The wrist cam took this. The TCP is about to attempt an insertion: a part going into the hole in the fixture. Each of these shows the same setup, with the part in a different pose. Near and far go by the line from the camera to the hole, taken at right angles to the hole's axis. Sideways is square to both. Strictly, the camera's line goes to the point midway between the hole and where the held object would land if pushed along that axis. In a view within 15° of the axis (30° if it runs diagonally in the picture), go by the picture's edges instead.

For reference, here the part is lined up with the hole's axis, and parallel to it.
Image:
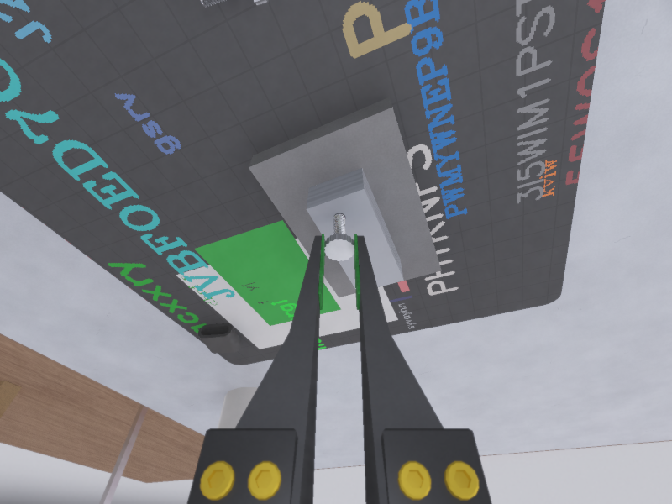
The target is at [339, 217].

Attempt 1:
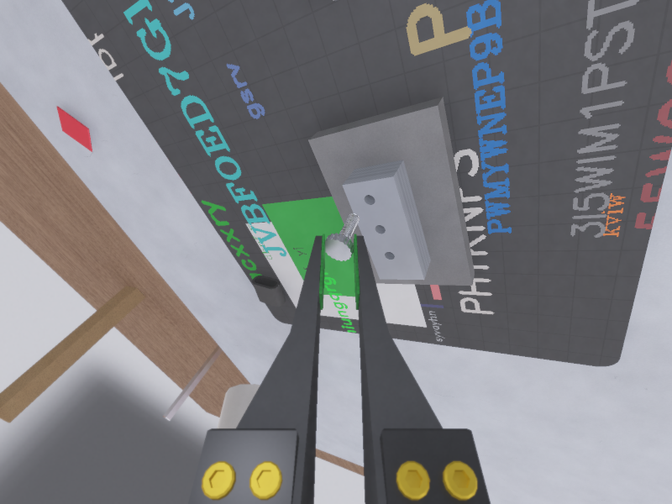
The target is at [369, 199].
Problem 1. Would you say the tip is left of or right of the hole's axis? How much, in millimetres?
left, 1.5 mm

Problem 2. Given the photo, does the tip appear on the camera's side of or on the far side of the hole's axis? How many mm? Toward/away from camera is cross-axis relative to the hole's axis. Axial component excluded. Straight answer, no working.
camera's side, 2.3 mm
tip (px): [354, 217]
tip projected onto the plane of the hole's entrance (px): [369, 194]

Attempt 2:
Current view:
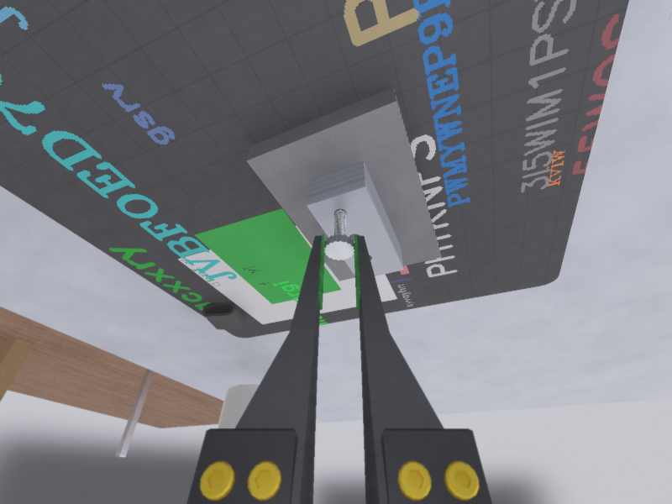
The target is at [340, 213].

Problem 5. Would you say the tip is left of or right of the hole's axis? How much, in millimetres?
0.0 mm

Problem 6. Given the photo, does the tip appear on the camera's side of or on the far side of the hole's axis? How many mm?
far side, 0.2 mm
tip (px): [340, 214]
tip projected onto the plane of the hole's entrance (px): [340, 213]

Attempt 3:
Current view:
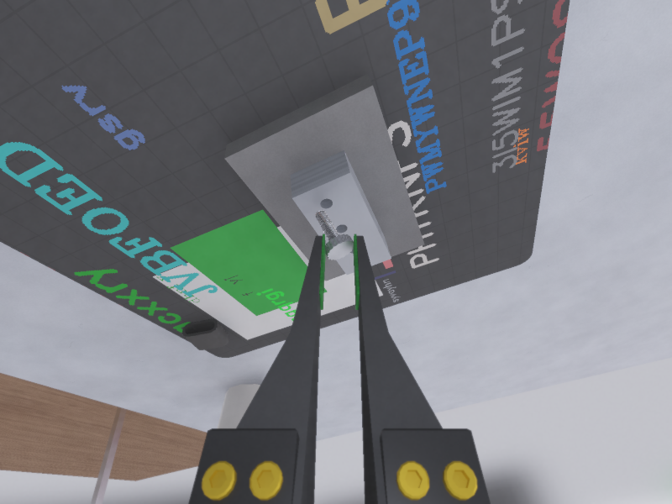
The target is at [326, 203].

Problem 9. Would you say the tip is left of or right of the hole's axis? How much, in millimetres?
left, 3.3 mm

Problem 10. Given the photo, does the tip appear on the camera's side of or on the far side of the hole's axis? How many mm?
far side, 1.5 mm
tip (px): [320, 213]
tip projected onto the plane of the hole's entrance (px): [319, 207]

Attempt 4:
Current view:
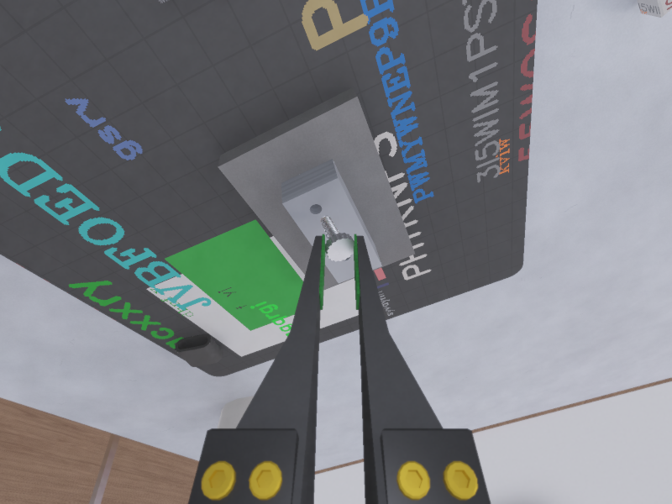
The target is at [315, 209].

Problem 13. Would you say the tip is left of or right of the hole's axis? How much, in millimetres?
right, 3.4 mm

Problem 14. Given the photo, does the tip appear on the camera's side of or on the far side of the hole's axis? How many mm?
far side, 2.2 mm
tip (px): [325, 219]
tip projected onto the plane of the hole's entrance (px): [324, 211]

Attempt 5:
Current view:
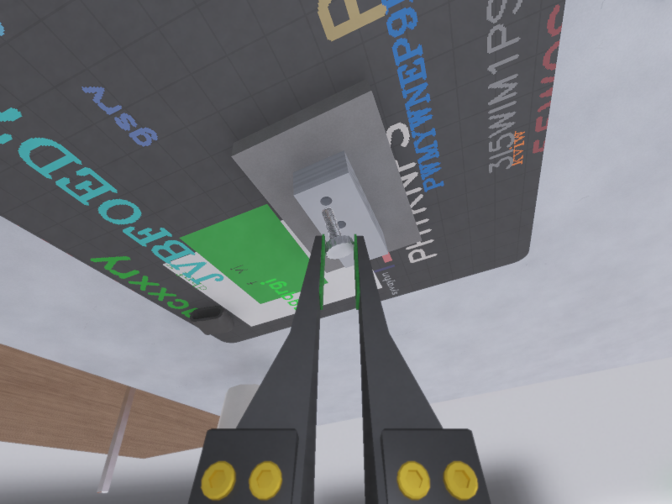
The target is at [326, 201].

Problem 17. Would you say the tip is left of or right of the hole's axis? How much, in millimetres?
left, 0.1 mm

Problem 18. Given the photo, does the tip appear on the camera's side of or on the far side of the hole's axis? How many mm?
camera's side, 3.8 mm
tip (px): [327, 210]
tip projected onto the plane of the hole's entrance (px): [325, 194]

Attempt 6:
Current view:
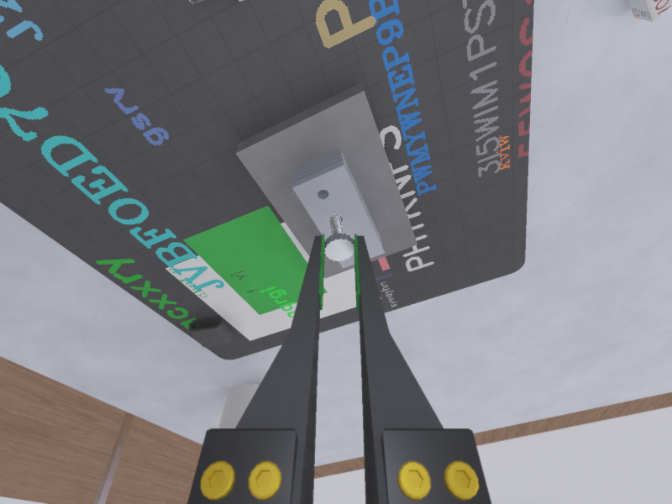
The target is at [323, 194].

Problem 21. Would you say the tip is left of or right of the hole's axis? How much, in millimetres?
right, 4.0 mm
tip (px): [335, 218]
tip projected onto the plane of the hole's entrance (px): [331, 193]

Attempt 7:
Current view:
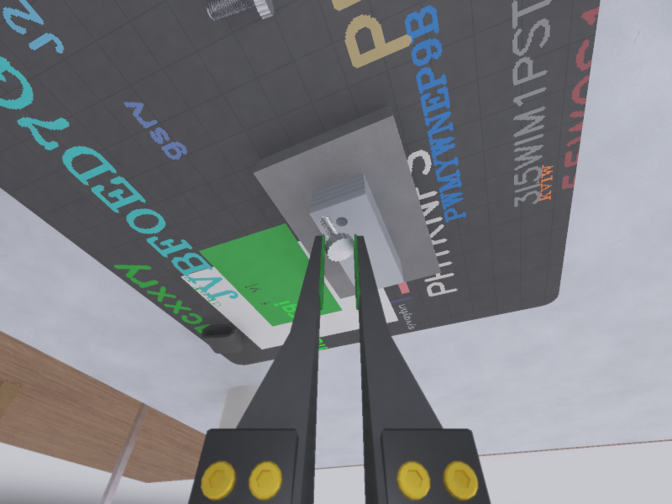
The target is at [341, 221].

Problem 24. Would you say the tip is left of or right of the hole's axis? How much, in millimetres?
left, 7.5 mm

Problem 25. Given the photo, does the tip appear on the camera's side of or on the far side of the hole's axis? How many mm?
camera's side, 3.6 mm
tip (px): [324, 219]
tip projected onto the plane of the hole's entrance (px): [324, 215]
